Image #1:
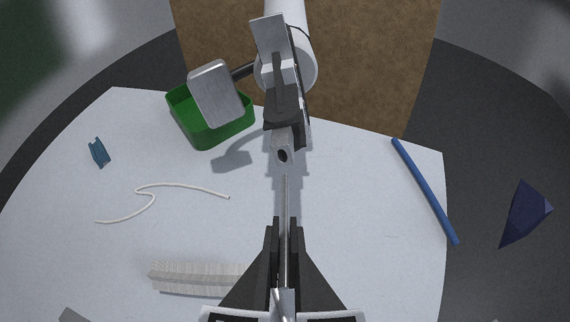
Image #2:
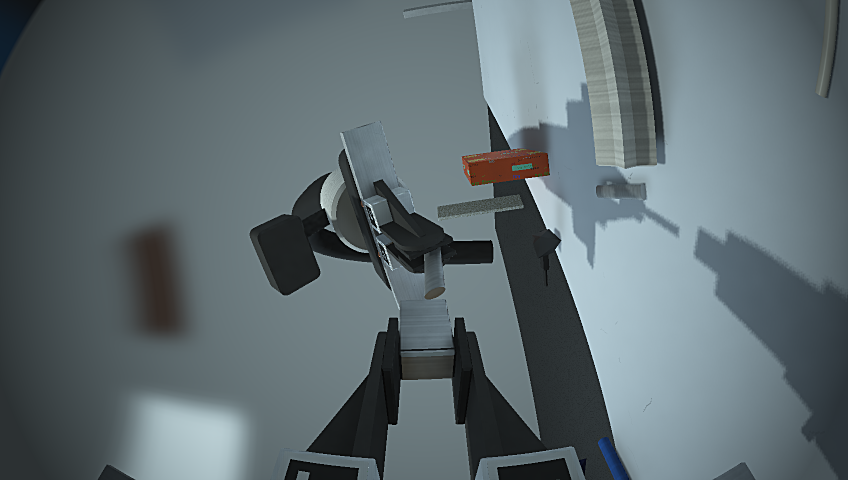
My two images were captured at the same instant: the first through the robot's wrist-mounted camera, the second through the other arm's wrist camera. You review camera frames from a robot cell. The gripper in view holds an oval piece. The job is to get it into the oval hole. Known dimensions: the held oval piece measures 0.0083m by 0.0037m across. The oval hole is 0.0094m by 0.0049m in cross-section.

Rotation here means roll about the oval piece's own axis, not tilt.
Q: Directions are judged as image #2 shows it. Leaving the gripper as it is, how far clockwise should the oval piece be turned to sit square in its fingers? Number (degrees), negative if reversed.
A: 16
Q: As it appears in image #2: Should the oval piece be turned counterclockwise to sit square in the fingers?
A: no
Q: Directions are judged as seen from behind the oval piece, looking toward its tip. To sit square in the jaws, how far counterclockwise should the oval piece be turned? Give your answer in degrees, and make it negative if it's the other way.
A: 16
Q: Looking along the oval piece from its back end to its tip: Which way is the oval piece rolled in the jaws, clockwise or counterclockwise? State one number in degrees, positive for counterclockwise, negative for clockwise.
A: -16
